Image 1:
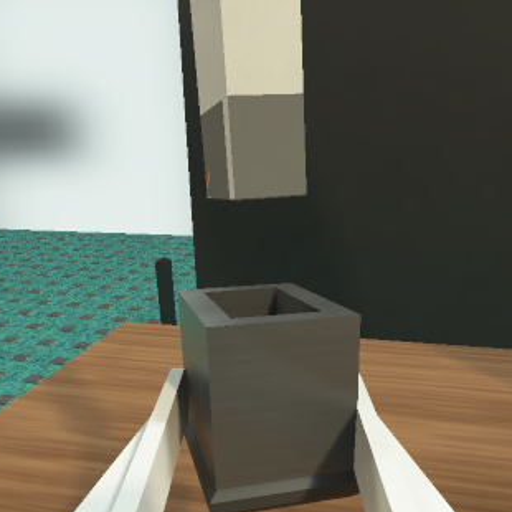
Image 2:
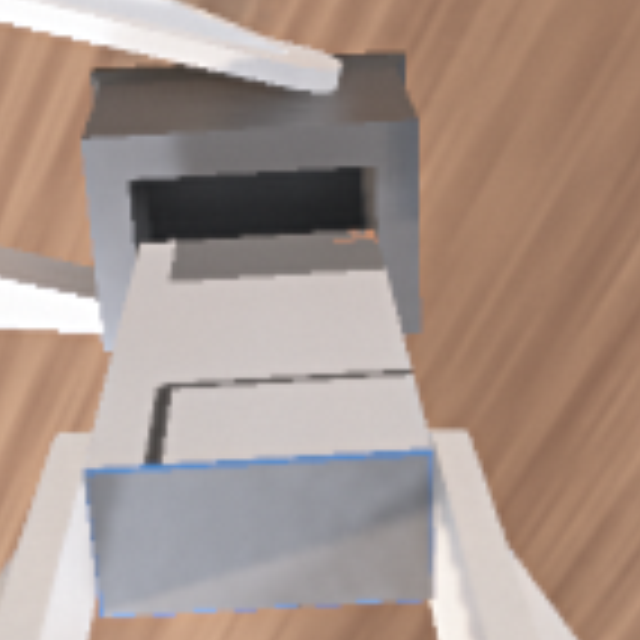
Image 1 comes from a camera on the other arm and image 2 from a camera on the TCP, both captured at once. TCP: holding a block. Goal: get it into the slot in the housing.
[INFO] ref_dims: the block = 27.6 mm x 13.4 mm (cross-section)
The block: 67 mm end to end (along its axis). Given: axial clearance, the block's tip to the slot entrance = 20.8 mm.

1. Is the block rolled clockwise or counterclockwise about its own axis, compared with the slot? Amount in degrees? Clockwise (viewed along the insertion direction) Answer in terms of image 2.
0.6 deg counterclockwise

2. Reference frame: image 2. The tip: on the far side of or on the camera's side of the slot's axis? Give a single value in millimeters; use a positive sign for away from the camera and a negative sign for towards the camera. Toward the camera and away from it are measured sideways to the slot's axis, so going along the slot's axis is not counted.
-0.2

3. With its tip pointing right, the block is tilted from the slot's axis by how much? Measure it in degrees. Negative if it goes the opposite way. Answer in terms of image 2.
0.6

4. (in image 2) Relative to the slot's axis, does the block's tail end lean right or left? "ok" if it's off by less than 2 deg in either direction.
ok

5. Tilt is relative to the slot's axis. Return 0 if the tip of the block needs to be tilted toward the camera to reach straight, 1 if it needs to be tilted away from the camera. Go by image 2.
0

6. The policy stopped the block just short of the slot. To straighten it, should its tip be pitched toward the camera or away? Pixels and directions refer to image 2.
Its tip should be pitched toward the camera.

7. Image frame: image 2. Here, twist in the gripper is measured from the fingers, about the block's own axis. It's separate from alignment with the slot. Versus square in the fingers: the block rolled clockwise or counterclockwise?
Counterclockwise
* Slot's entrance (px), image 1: (256, 300)
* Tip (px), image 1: (252, 197)
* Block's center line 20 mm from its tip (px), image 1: (245, 85)
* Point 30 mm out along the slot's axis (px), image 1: (252, 147)
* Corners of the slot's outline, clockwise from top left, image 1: (203, 292), (276, 287), (321, 311), (231, 318)
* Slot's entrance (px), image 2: (255, 239)
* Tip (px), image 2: (260, 291)
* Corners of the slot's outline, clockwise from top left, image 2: (128, 179), (376, 165), (378, 297), (140, 310)
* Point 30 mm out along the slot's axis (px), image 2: (258, 319)
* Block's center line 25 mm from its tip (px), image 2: (261, 362)
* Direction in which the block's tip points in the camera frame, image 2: [0.00, -0.44, 0.90]
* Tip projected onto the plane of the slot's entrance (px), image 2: (258, 238)
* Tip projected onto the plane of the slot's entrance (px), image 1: (255, 300)

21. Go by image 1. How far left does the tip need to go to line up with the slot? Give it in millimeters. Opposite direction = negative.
-0.2
